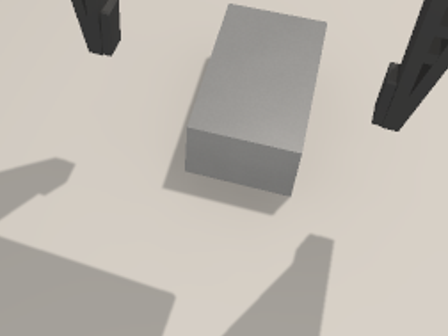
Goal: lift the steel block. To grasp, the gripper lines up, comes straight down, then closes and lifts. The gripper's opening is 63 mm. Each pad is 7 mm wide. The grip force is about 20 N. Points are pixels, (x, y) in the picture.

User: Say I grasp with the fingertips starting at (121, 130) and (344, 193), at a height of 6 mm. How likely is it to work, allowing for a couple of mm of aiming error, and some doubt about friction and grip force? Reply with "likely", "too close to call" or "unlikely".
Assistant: likely
